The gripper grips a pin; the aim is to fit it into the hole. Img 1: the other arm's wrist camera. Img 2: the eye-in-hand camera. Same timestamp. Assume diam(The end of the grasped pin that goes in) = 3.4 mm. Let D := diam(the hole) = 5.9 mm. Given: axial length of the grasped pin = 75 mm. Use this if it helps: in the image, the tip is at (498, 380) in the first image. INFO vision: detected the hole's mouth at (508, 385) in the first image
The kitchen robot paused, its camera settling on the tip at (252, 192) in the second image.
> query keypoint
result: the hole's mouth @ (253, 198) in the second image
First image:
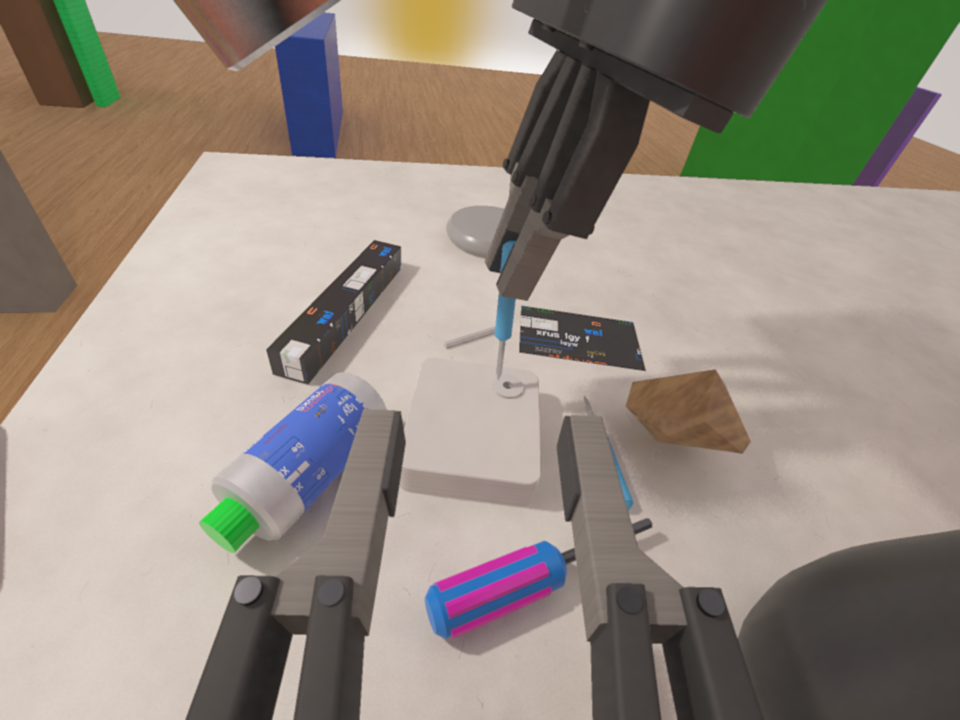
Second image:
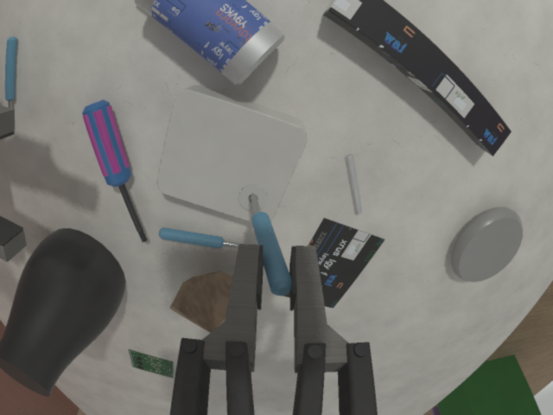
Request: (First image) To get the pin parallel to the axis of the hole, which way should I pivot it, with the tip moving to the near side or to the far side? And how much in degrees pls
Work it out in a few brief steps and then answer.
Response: Tip at (498, 380)
50 mm back along its center line: (507, 293)
If it were straight, that would be at (513, 304)
The difference has a component of 12.7 px to the far side
At about 1.19 px/mm, that's 12.7 / 1.19 = 10.7 mm
Its back end leans asin(10.7 / 50) = 12° that way, so its tip points to the near side
Answer: 12° to the far side
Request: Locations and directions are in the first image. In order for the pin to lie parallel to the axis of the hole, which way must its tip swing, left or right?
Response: left
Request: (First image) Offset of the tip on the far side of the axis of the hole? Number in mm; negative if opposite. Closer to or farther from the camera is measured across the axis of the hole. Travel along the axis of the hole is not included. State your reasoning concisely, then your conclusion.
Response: The first image: tip at (498, 380), hole at (508, 385)
The second image: tip at (252, 192), hole at (253, 198)
Let g be the gap along the axis, d the offset away from the first image's camera, and s the offset to the right in the first image
s ≈ -5.7 mm
In the first image it looks 1.4 mm out along the axis: 0.71 g + 0.7 d + 0.01 s = 1.4
In the second image it looks -0.9 mm across the axis (right is positive): 0.96 d - 0.28 s = -0.9
Solving: g = 4.6 mm, d = -2.6 mm
Answer: -2.6
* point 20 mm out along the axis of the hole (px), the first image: (513, 358)
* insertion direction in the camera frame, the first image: [-0.11, 0.73, 0.67]
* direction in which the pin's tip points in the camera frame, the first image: [-0.07, 0.87, 0.49]
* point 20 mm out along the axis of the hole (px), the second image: (250, 216)
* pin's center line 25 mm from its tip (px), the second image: (259, 217)
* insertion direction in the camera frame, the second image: [0.01, -0.53, 0.85]
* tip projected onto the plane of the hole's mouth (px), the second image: (252, 189)
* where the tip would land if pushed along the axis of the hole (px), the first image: (497, 386)
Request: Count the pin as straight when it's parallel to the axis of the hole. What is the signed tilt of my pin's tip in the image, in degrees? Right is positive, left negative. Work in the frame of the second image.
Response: -13°
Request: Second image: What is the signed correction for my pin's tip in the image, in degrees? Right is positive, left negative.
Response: 13°
